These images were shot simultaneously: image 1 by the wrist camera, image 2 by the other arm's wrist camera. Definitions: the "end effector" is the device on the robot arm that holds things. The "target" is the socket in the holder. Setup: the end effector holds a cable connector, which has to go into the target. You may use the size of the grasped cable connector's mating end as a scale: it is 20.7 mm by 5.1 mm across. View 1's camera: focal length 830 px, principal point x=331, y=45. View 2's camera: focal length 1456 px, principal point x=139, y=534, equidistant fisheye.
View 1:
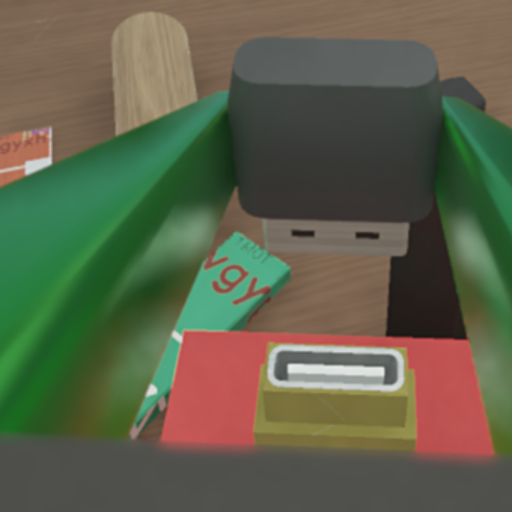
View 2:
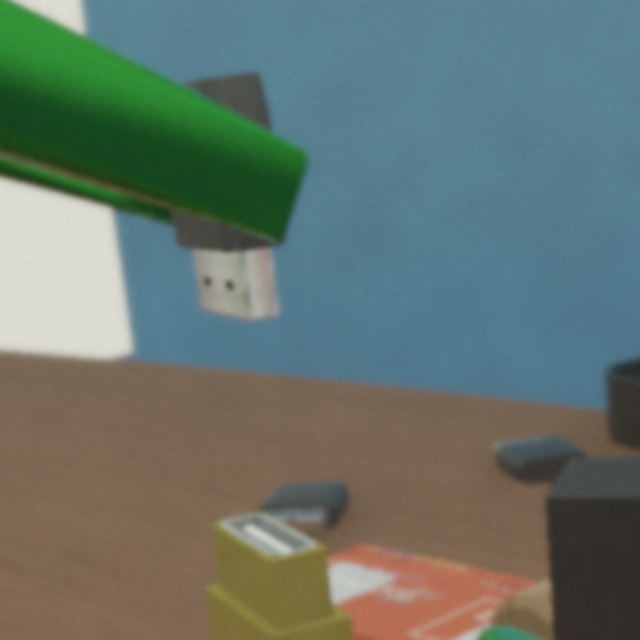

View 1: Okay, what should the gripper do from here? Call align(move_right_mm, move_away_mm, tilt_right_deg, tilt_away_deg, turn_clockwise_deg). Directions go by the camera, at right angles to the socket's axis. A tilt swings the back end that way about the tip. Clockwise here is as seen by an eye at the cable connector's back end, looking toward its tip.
align(-0.1, -0.1, 0, 0, 0)
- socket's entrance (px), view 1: x=336, y=367
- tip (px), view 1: x=335, y=241
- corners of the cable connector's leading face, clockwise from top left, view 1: x=267, y=225, x=406, y=229, x=407, y=257, x=263, y=253
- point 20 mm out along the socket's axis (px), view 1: x=335, y=299
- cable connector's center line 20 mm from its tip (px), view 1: x=335, y=145
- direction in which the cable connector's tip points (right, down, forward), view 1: [0.01, 0.78, 0.63]
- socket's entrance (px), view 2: x=266, y=533
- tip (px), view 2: x=239, y=312
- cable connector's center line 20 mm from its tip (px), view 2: x=220, y=178
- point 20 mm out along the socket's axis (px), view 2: x=250, y=406
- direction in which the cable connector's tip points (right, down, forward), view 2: [0.14, 0.95, 0.27]
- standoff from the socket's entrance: 34 mm
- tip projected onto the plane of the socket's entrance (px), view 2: x=267, y=533
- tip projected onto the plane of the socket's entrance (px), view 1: x=336, y=366
